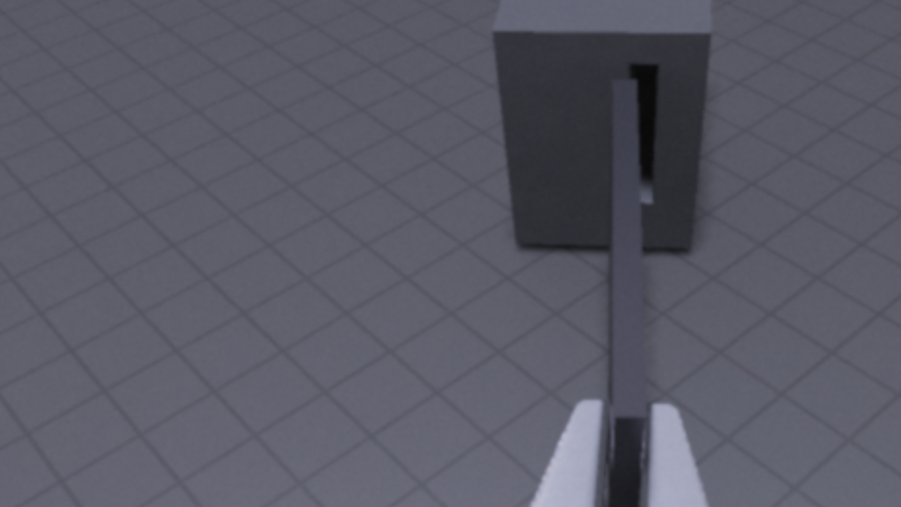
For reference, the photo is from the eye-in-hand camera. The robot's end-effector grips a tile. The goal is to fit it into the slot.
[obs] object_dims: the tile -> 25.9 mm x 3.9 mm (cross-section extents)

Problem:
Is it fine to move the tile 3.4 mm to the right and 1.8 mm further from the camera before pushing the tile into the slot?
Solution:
Not yet. Swing the tile's rear end 3° to the left, pivoting on its tip. Then make that move, and push it straight in.
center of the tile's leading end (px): [621, 150]
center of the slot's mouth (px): [641, 137]
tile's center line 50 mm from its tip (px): [624, 361]
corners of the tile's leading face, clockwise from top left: [612, 78], [636, 79], [629, 213], [608, 213]
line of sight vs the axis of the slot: 32°
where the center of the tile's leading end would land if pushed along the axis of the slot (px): [623, 127]
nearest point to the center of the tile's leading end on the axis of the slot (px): [640, 161]
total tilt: 3°
